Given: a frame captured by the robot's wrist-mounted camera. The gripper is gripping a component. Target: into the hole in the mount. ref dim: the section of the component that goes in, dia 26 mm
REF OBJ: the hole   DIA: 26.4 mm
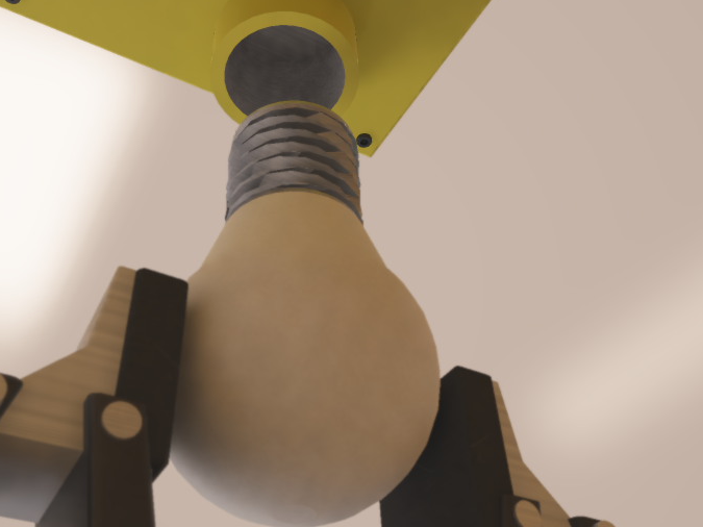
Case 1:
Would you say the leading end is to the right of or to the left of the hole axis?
Right
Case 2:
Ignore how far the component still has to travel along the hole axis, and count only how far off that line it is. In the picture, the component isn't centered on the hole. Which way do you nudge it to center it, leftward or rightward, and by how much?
Leftward, 2.0 mm
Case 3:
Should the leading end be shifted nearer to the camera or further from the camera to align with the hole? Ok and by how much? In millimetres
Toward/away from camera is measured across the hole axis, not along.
0.9 mm nearer
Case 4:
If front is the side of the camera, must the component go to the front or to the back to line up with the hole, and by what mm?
To the front, 0.9 mm.
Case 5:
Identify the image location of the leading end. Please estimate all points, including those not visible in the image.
(293, 149)
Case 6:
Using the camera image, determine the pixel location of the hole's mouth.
(284, 79)
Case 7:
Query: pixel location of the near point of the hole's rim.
(284, 25)
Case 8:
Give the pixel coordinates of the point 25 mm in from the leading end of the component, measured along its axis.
(293, 240)
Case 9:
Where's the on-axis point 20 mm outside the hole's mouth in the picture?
(284, 138)
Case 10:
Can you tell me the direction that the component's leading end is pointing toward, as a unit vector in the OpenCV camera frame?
[0.00, -0.77, 0.64]
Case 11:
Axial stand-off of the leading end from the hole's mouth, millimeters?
22.2 mm
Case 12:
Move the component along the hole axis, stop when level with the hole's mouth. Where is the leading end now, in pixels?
(293, 83)
